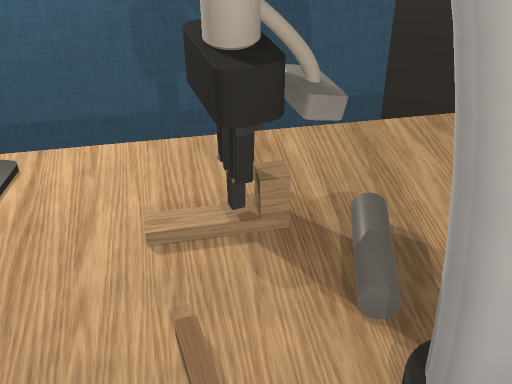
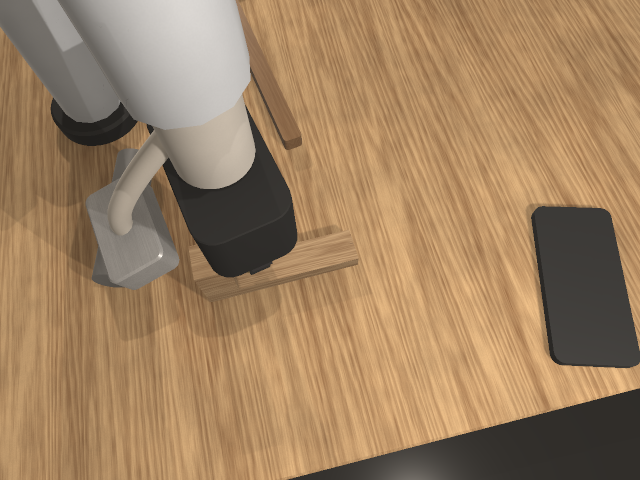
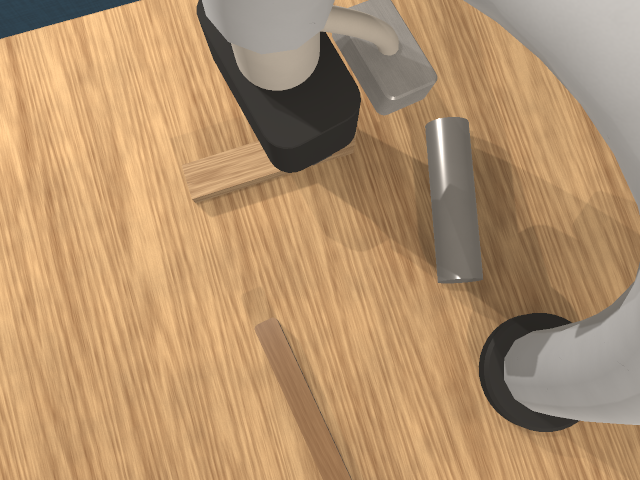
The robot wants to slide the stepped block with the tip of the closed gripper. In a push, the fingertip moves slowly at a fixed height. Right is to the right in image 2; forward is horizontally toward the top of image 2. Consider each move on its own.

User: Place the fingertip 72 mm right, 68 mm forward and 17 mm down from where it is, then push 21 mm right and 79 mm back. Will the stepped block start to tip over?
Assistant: No

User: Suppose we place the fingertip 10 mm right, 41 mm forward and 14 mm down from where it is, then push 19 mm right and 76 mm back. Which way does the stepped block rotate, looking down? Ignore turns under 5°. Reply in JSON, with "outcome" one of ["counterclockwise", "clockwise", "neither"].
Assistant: {"outcome": "clockwise"}
